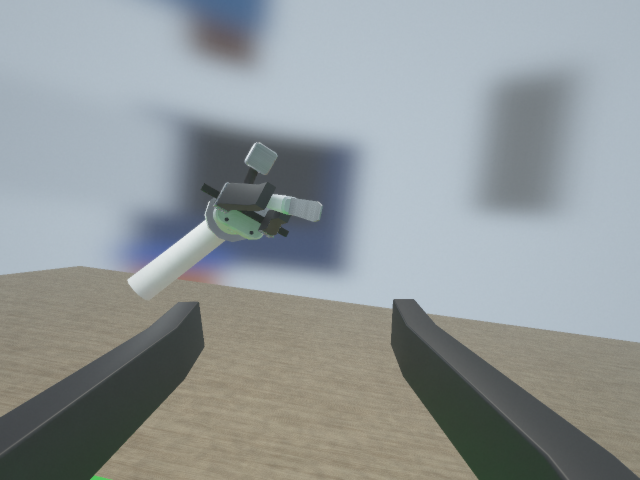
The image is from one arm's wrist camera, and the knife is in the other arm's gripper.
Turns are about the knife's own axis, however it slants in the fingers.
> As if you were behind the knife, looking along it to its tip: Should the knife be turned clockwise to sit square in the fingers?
no

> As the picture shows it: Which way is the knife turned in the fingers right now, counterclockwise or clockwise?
counterclockwise

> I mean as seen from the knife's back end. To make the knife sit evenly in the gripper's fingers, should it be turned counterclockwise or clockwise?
counterclockwise

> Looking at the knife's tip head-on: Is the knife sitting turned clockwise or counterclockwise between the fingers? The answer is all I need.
counterclockwise
